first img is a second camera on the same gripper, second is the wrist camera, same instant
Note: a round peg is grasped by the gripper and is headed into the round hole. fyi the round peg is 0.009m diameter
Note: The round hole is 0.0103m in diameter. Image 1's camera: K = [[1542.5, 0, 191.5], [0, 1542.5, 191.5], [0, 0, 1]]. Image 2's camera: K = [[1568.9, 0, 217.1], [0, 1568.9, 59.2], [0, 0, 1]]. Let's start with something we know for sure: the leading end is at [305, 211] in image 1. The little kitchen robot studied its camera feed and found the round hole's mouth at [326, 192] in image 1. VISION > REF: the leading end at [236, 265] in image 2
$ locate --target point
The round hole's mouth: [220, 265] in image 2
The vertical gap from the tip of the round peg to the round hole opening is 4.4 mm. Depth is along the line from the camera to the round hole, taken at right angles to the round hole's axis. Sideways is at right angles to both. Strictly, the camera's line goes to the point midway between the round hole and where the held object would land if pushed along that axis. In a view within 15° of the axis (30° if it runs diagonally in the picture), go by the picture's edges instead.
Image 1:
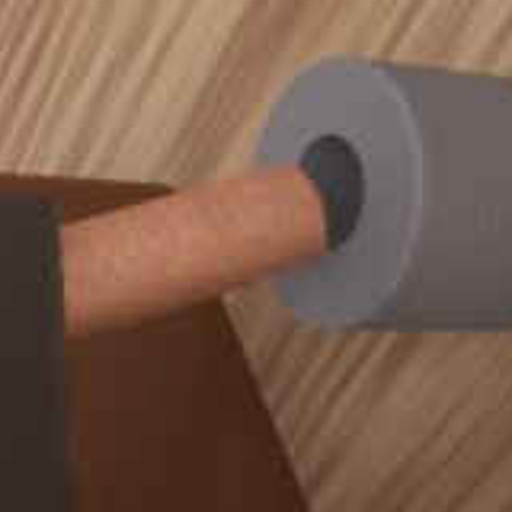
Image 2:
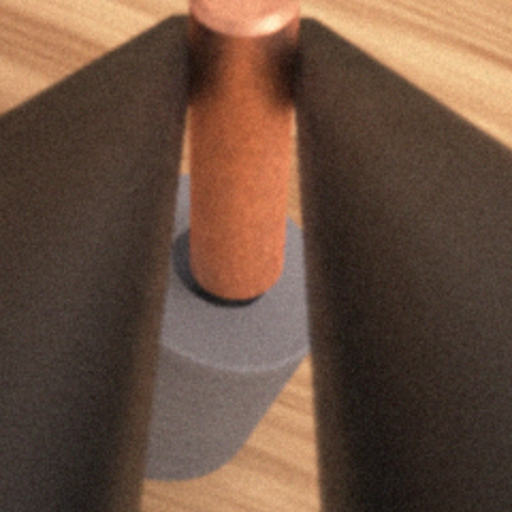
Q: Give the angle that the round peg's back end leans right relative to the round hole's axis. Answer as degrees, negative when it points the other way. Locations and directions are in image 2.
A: -18
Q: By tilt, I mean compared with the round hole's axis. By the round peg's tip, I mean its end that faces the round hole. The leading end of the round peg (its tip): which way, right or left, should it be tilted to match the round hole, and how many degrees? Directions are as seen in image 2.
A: Left, 18°
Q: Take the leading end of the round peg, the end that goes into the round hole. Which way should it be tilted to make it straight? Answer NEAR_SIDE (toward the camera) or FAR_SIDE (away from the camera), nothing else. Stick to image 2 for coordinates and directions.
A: NEAR_SIDE
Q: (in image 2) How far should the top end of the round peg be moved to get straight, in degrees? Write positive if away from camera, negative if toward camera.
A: +10°
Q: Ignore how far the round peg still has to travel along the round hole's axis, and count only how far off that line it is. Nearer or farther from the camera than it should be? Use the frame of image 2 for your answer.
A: nearer
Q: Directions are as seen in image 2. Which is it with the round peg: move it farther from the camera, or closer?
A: Move it farther from the camera, 3.1 mm.
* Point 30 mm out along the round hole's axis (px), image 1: [22, 172]
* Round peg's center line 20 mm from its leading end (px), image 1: [91, 277]
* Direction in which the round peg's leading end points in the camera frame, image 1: [0.88, -0.26, 0.39]
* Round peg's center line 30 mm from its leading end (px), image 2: [242, 45]
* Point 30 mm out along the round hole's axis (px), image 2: [342, 63]
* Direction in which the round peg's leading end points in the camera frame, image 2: [-0.01, 0.70, 0.71]
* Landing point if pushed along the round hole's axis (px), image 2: [220, 292]
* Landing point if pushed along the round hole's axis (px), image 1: [346, 213]
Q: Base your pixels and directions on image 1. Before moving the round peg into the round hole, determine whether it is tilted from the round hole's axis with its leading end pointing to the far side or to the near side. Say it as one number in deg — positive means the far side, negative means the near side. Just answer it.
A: -9
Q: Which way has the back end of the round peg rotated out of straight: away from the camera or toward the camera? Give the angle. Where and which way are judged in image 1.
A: Away from the camera, 9°
